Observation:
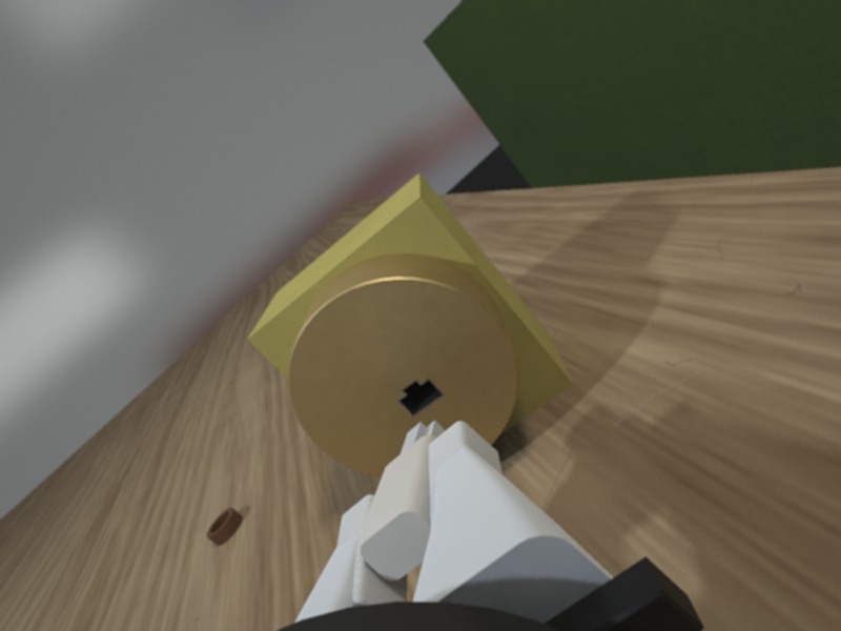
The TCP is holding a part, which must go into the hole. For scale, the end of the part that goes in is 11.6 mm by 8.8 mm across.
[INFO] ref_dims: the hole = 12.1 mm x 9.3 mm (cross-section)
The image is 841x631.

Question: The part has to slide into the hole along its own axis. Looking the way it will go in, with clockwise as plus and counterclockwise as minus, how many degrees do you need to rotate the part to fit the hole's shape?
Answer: +5°
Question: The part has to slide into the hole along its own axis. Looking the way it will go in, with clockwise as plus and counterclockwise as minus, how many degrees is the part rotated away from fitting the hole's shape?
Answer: -5°
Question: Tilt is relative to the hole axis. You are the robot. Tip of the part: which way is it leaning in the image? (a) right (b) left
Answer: a
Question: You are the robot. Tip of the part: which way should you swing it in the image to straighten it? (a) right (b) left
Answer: b
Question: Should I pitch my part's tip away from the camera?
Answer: No.
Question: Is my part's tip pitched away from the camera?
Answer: Yes.
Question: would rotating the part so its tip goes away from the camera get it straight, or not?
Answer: no
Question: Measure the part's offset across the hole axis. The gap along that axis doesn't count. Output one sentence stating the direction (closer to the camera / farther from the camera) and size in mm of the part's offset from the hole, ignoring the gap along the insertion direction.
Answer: The part is 1.4 mm closer to the camera.
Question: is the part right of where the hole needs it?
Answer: yes
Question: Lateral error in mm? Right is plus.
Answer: 1.9 mm
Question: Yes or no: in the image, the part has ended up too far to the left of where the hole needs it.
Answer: No
